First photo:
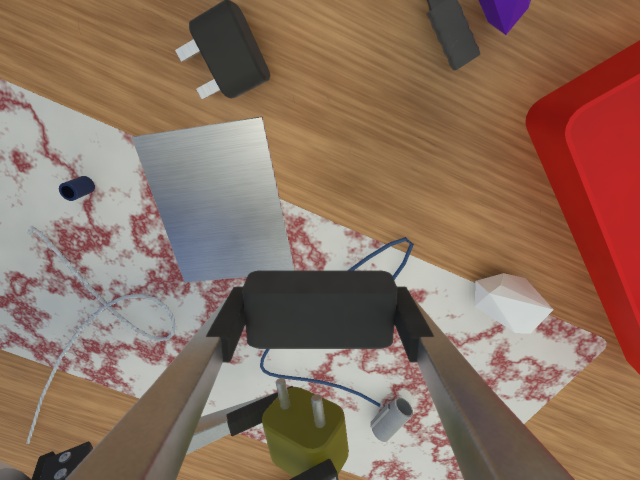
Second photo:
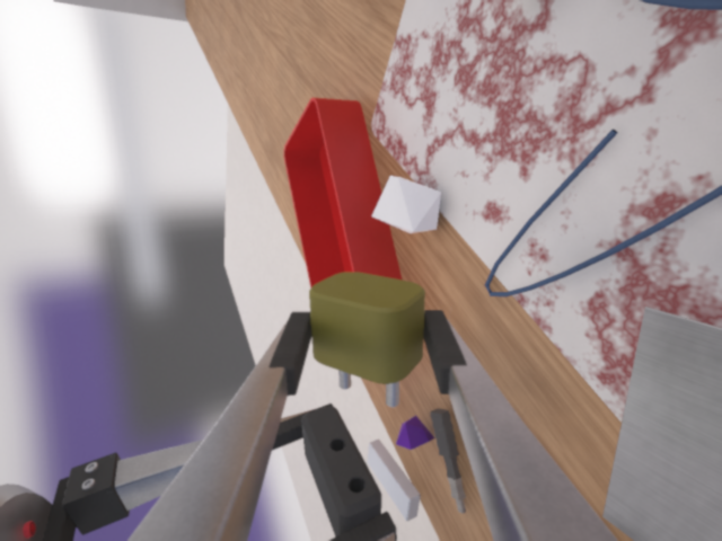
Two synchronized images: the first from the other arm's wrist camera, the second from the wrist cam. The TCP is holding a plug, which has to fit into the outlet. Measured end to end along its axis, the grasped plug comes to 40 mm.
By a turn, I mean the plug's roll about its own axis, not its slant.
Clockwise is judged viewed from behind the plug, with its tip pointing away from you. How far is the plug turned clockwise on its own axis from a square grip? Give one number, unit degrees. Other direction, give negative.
31.5
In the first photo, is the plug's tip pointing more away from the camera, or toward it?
toward
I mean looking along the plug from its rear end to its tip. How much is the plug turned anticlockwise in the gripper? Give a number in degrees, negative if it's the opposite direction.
-31.5
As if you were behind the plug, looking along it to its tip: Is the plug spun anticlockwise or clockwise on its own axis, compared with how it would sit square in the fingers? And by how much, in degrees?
clockwise, 31.5°
